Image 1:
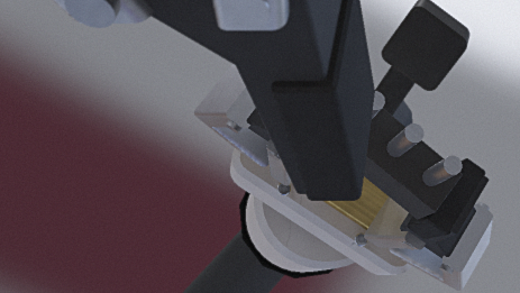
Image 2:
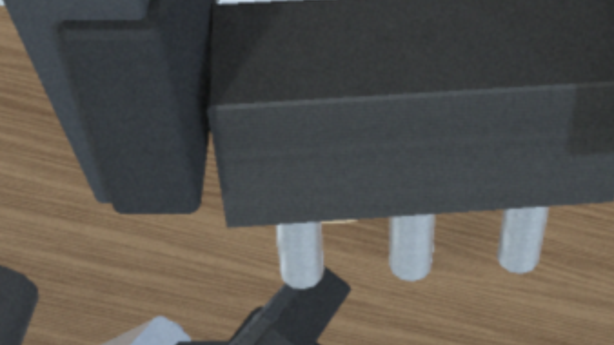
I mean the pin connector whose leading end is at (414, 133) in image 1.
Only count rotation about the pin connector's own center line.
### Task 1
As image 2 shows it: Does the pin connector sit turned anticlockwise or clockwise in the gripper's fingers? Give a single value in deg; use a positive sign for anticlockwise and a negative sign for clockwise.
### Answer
+5
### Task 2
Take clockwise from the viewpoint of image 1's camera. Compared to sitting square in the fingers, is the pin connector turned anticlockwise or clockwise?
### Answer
Clockwise
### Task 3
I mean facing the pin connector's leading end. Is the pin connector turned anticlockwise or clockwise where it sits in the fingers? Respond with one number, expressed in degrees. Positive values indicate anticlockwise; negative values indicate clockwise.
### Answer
-5
